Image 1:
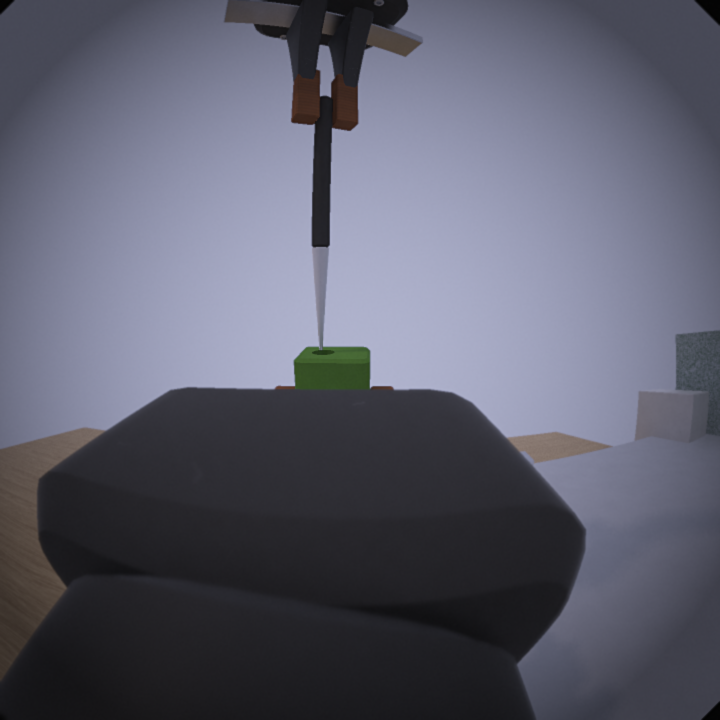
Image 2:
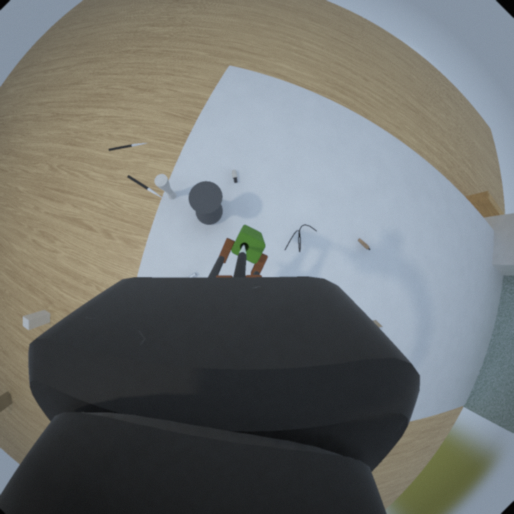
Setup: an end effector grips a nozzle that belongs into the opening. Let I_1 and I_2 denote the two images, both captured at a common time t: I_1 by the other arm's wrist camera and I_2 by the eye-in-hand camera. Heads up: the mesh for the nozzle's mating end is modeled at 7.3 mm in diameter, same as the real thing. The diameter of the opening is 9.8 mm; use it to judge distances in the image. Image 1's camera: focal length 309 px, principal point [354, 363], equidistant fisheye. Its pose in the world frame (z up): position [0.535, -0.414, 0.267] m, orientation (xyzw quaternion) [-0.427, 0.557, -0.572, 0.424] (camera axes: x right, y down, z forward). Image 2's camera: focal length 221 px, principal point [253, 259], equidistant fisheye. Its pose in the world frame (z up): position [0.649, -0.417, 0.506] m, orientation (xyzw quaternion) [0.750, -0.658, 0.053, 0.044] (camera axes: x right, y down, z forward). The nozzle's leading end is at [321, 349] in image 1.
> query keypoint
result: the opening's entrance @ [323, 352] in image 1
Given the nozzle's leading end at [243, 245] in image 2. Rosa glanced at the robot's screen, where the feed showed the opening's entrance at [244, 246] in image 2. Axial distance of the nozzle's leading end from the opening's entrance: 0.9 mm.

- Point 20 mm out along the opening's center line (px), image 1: [322, 305]
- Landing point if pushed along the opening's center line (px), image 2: [243, 245]
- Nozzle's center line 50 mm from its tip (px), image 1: [320, 232]
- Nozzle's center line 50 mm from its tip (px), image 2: [242, 257]
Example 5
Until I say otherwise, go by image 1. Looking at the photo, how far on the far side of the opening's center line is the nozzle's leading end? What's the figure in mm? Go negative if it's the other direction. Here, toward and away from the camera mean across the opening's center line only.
1.0
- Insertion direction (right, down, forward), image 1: [0.00, 0.96, 0.27]
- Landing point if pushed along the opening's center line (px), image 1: [321, 351]
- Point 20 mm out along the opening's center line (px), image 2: [243, 250]
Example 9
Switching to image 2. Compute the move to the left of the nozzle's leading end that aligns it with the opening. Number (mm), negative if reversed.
-0.6
